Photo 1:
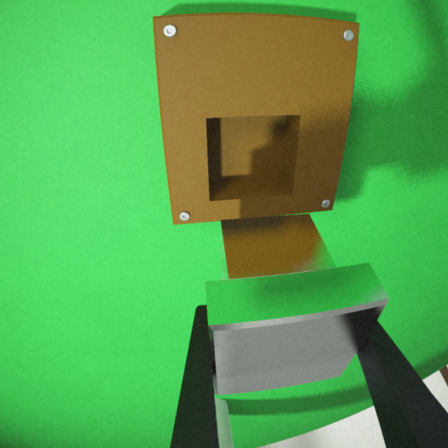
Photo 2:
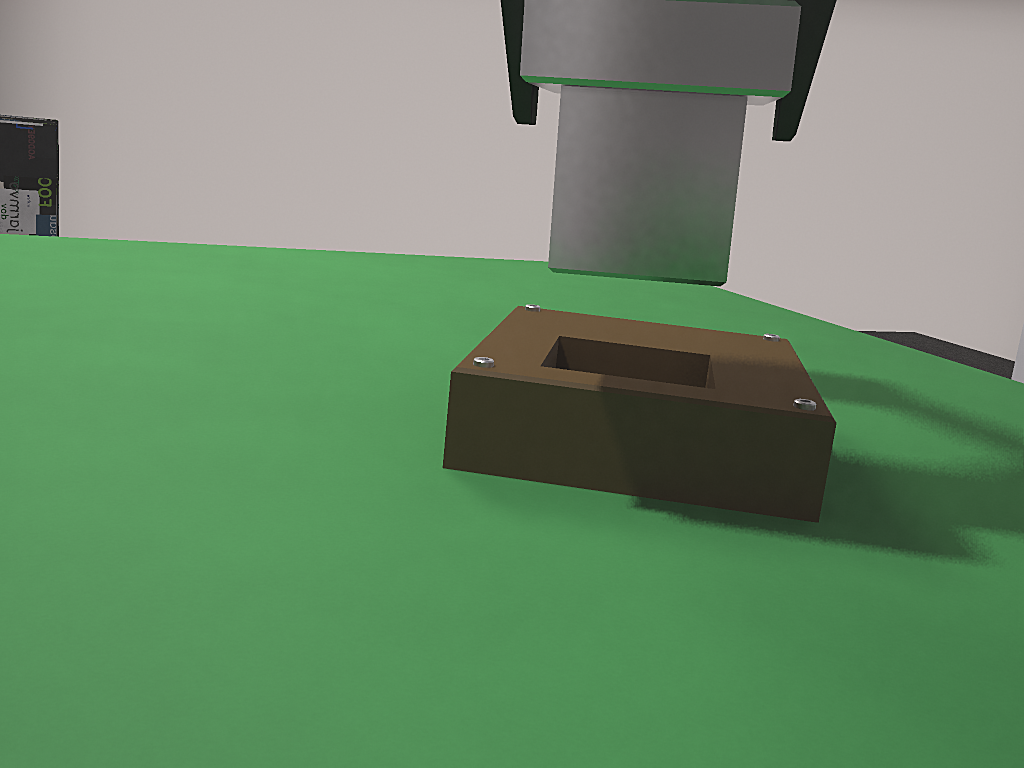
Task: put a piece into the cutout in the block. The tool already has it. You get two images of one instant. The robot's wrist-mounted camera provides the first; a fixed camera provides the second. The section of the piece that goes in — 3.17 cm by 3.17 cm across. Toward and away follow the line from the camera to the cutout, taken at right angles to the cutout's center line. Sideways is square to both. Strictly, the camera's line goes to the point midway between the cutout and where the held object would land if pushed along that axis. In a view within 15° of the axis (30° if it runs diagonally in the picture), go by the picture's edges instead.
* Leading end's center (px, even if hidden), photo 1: (262, 248)
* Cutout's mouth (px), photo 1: (253, 159)
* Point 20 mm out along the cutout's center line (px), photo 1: (265, 185)
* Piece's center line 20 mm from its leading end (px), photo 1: (273, 288)
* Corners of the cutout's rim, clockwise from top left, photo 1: (205, 118), (300, 115), (292, 194), (209, 201)
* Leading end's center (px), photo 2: (639, 269)
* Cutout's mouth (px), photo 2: (630, 360)
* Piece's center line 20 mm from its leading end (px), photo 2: (648, 163)
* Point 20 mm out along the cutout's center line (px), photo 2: (642, 270)
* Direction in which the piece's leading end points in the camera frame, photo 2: [-0.06, 0.97, 0.24]
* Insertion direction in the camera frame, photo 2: [-0.10, 0.97, 0.24]
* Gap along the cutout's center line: 23.2 mm
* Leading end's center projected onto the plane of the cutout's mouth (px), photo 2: (624, 385)
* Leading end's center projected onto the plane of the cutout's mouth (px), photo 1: (250, 213)

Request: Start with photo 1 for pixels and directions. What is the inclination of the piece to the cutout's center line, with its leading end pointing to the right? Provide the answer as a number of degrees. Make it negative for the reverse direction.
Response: 2

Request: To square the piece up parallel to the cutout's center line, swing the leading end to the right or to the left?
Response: Left

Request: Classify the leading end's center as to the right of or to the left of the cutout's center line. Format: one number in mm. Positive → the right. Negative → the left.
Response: -9.3

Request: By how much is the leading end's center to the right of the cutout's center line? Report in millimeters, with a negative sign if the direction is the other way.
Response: -9.3

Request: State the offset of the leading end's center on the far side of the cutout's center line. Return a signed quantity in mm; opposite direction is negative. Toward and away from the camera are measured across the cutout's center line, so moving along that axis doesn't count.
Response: 24.2

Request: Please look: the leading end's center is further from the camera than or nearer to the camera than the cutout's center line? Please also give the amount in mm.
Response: Further, 24.2 mm

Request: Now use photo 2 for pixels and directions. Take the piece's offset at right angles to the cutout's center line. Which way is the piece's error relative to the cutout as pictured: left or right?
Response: Left
